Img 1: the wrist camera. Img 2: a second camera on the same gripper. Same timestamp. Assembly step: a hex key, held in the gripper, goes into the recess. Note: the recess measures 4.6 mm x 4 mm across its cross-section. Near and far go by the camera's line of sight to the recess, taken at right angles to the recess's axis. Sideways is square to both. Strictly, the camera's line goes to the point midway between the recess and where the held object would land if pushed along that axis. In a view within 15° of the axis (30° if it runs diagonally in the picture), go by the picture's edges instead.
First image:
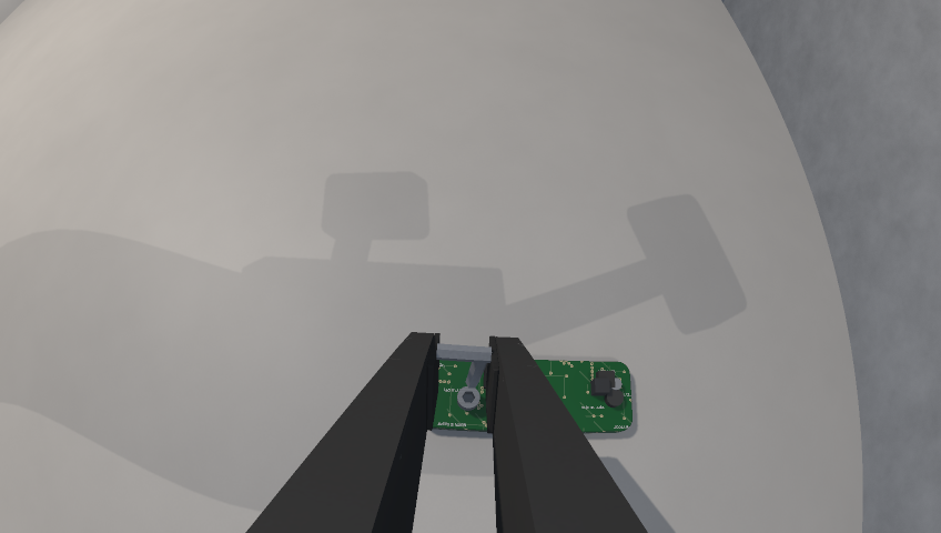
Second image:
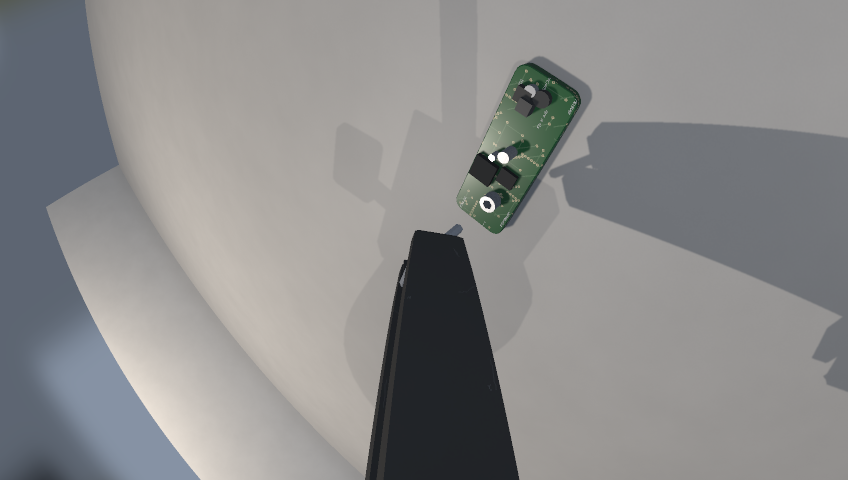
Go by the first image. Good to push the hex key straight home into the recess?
Yes. It's lined up and straight, so slide it straight in.

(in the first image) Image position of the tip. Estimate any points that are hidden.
(471,382)

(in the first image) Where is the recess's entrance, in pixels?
(468,397)

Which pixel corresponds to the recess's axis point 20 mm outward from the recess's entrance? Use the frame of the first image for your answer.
(471,384)

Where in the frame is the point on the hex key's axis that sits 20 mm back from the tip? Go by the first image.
(478,365)

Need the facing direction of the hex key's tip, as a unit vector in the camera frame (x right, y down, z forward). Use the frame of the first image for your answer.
[-0.08, 0.46, 0.89]

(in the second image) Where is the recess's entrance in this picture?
(487,204)

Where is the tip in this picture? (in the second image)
(459,227)

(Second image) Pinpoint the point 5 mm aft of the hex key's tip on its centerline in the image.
(452,233)

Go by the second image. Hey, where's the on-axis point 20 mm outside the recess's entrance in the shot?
(462,226)

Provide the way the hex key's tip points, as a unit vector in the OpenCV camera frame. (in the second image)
[0.60, -0.48, 0.64]

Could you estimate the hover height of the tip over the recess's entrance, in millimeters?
21.7 mm

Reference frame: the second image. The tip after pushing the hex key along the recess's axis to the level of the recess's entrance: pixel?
(486,204)

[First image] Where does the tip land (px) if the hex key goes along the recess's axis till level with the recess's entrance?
(468,396)
